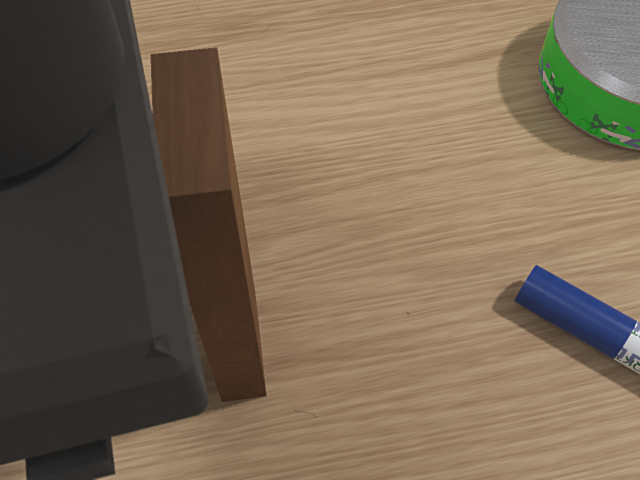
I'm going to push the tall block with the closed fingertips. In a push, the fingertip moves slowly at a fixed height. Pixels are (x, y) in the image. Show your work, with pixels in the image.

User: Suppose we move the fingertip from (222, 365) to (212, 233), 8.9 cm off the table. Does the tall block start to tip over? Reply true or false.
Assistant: Center of mass: (219, 258)
The push is 8.9 cm up, and the edge of the base is 2.1 cm past the center of mass.
Tipping takes table friction over about 0.2, and most tables have more.
Answer: true
